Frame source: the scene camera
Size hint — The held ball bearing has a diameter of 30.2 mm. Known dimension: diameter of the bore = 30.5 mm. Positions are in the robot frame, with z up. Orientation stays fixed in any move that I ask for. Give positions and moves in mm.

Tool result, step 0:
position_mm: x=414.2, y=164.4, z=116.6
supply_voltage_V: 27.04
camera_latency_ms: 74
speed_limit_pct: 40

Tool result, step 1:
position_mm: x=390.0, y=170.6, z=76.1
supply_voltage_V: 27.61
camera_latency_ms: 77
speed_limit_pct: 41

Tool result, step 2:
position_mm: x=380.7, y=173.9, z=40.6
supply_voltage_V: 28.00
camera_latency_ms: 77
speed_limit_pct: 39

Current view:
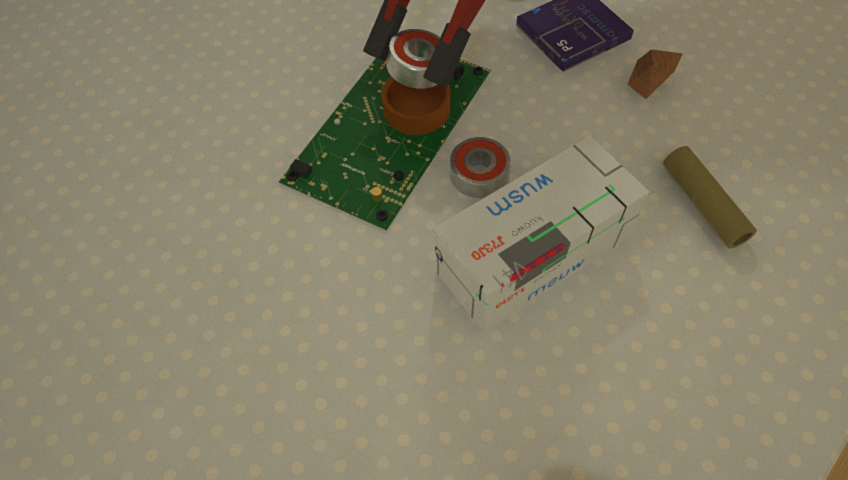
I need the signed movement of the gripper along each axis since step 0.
x=-33.5, y=9.5, z=-76.0
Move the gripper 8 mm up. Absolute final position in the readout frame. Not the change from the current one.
x=380.7, y=173.9, z=48.6
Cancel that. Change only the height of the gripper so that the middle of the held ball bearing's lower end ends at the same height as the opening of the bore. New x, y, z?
x=380.7, y=173.9, z=21.7
